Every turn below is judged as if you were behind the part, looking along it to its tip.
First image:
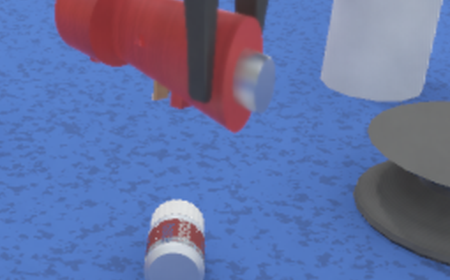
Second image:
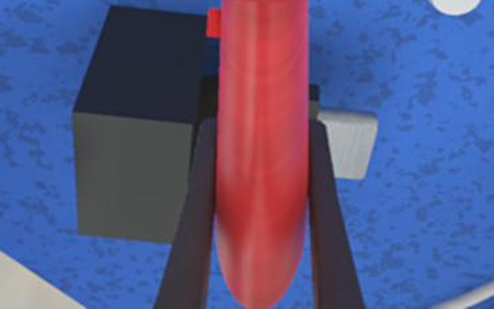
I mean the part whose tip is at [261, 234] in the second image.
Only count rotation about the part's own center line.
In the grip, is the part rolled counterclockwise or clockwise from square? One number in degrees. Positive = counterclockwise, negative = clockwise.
-1.7

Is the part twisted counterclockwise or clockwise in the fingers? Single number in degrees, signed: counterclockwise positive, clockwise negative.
-1.7
